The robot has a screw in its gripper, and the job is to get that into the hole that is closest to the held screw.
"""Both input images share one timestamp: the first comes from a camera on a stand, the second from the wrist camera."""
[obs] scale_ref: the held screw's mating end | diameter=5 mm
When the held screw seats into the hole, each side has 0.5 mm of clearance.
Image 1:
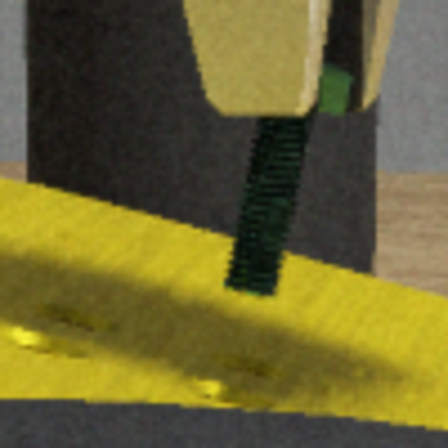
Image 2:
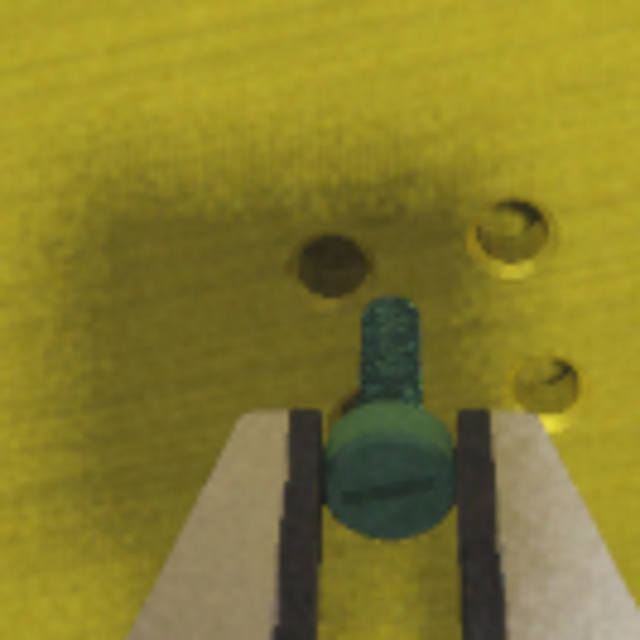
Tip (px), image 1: [249, 291]
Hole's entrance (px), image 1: [249, 365]
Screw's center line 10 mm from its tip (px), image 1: [273, 176]
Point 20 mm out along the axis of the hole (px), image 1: [306, 143]
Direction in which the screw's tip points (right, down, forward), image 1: [-0.22, 0.96, 0.19]
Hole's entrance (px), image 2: [332, 273]
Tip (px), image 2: [391, 319]
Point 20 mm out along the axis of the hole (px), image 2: [323, 415]
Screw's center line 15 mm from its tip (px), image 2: [390, 442]
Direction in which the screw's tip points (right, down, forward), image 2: [0.01, -0.36, 0.93]
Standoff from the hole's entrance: 0.0070 m
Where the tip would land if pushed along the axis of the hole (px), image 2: [390, 274]
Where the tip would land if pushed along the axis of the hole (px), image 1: [229, 370]
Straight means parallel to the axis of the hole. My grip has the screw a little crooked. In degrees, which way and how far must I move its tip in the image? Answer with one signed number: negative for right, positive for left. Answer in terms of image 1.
2.6°
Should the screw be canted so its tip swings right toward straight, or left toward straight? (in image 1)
Left
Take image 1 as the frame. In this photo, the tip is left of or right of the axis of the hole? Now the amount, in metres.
0.0016 m left
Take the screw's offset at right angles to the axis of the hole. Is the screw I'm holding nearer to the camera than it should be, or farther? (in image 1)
It's nearer than it should be.
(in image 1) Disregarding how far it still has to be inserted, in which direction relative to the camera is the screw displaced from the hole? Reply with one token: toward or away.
toward
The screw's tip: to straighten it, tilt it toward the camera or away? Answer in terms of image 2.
Away, by 2.9°.
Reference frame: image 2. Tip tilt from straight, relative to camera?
2.9° toward the camera.
